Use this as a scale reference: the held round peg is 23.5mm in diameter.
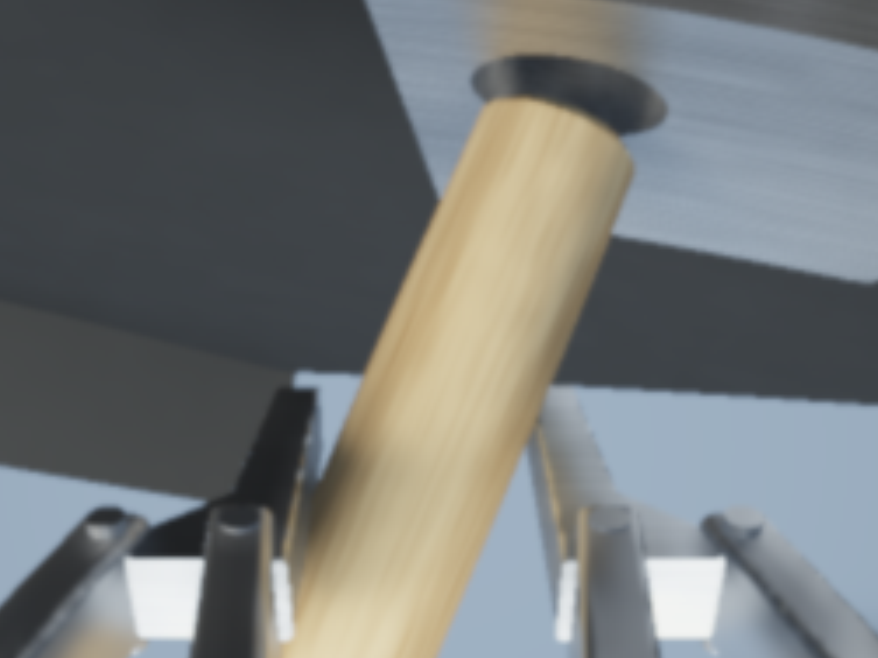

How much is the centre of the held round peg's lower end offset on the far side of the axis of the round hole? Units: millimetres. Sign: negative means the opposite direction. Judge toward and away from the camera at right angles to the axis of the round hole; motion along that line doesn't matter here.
7.8

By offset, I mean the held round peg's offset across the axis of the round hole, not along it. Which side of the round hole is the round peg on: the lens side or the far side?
the far side

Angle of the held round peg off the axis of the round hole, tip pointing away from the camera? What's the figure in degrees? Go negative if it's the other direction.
4

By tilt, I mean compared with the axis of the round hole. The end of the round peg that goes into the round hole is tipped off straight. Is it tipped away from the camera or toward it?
away

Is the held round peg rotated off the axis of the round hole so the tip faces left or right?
Right

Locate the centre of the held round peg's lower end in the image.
[562, 133]

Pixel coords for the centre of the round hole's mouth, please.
[569, 98]

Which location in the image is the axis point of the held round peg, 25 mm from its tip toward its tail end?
[496, 288]

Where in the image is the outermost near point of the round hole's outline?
[575, 57]

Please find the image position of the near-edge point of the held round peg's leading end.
[567, 104]

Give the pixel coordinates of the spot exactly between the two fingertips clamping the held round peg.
[424, 420]

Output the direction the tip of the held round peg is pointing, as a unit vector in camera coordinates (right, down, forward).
[0.39, -0.92, 0.09]

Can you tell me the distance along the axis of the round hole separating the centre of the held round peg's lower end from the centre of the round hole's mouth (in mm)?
2.3

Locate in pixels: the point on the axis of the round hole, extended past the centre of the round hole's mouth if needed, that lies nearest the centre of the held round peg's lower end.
[566, 113]

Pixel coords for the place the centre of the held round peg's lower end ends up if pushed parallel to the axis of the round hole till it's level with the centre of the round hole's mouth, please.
[564, 118]
